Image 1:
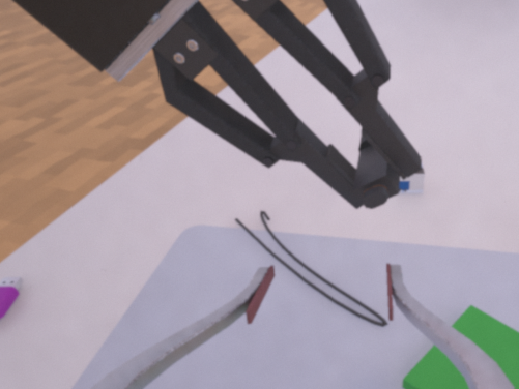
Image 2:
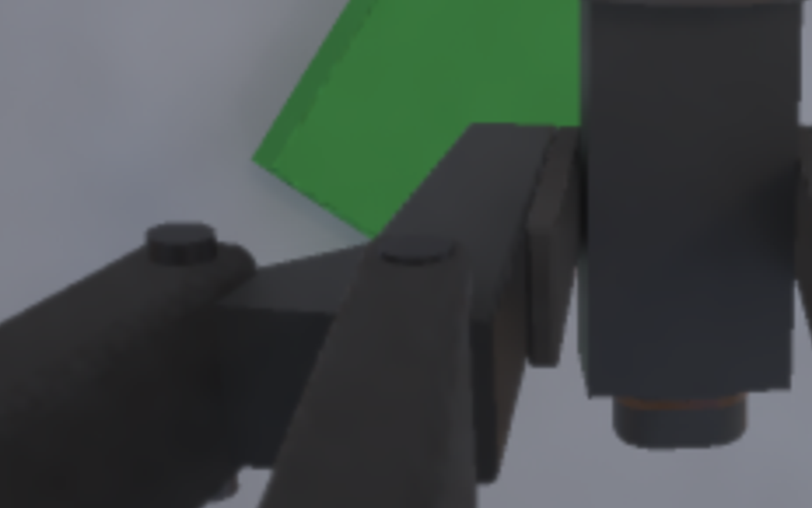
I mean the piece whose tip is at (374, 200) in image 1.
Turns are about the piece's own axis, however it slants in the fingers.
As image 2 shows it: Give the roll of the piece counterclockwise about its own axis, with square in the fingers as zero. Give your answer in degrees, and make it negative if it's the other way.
8
